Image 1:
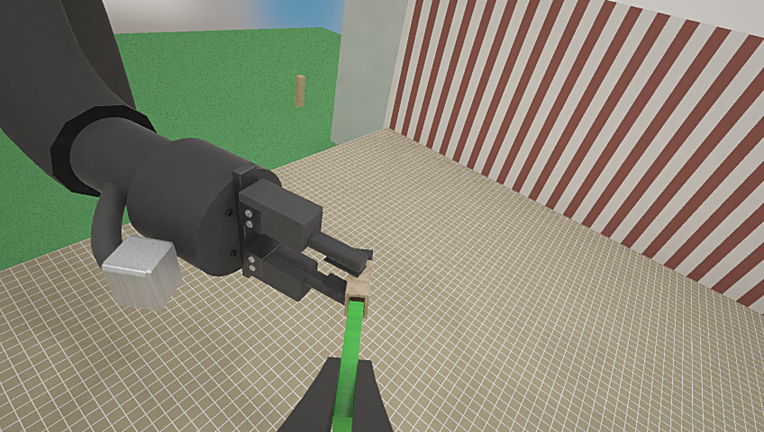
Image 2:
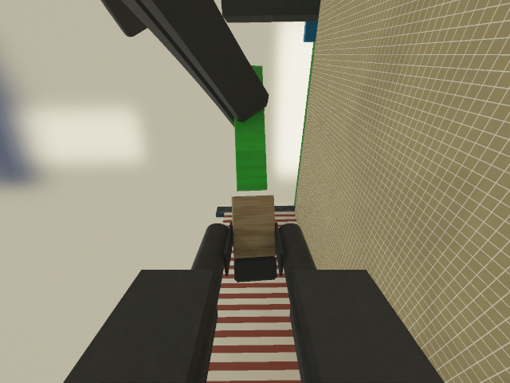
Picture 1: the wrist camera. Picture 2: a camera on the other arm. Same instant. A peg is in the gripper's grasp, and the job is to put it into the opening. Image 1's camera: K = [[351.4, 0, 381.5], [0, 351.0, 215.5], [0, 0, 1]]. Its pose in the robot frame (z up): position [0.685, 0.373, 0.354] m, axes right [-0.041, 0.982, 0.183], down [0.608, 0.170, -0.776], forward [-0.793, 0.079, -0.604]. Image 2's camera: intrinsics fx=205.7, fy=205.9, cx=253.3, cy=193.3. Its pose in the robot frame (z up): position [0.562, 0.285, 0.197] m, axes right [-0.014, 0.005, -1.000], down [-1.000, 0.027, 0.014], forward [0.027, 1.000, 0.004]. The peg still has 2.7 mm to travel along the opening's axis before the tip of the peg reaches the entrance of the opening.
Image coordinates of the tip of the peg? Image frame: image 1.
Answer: (355, 310)
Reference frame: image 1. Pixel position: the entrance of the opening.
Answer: (356, 306)
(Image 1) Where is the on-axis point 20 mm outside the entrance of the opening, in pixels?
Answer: (352, 338)
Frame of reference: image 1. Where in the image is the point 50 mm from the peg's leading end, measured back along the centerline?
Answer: (344, 405)
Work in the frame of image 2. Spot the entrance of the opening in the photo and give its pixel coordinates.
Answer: (251, 196)
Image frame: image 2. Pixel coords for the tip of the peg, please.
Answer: (251, 190)
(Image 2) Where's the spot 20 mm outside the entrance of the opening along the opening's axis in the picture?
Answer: (250, 154)
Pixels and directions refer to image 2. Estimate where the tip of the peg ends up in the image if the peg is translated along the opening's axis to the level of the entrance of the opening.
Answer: (251, 196)
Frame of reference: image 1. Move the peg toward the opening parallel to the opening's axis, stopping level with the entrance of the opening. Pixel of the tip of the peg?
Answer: (356, 306)
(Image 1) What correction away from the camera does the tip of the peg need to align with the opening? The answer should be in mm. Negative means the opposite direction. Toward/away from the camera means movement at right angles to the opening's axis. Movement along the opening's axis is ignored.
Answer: 0.0
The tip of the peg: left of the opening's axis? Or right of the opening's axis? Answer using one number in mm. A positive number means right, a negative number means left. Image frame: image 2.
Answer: 0.0
